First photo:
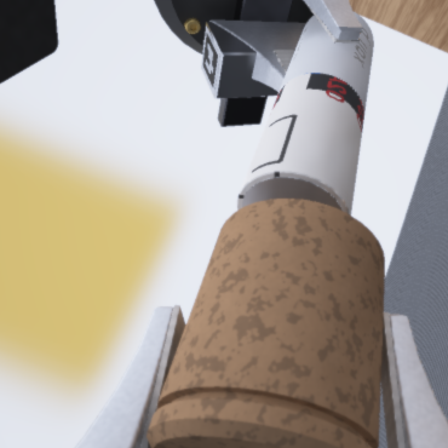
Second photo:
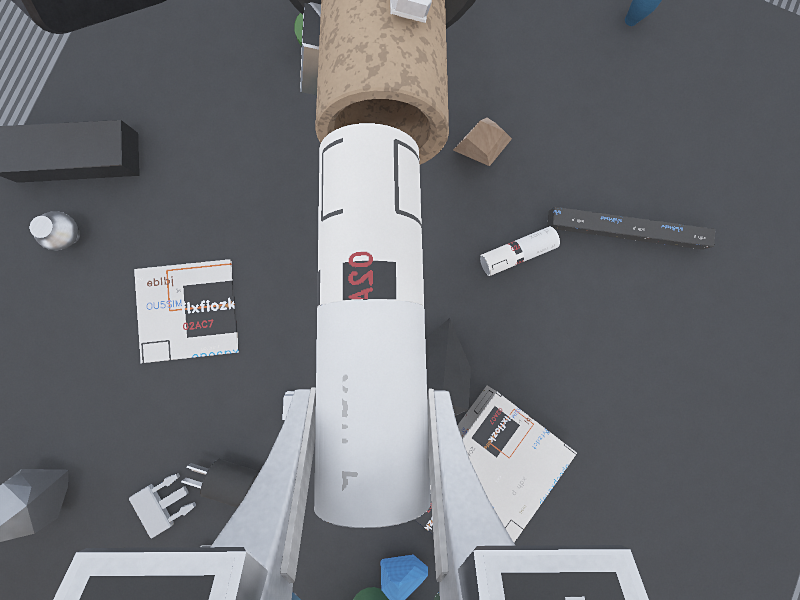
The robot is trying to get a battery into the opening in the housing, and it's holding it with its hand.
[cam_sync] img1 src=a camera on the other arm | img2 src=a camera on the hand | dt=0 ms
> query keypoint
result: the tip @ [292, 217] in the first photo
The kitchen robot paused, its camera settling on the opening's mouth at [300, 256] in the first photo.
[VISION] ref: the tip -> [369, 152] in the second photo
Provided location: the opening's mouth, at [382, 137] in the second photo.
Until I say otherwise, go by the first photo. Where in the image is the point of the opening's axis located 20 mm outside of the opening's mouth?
[315, 179]

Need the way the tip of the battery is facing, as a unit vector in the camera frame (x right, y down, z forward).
[-0.17, 0.69, -0.70]

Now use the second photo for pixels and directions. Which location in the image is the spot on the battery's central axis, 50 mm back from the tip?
[372, 393]

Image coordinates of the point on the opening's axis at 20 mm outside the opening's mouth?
[382, 221]

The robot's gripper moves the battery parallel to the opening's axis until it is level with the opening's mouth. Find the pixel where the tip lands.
[370, 128]

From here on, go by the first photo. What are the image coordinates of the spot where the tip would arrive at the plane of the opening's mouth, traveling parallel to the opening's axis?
[286, 241]

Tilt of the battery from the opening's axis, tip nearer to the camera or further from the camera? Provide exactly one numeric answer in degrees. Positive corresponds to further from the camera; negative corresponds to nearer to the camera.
-1

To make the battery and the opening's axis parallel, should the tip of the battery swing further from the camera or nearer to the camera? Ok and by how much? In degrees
Further, 1°

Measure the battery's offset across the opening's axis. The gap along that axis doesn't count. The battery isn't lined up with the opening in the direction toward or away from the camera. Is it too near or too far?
Too near

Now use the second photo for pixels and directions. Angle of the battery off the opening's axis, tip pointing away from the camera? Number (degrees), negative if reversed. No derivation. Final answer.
-1

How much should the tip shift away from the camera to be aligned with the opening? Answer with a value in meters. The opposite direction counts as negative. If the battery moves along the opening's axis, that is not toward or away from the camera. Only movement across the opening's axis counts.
0.0032

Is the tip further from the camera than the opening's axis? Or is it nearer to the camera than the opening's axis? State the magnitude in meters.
Nearer, 0.0032 m
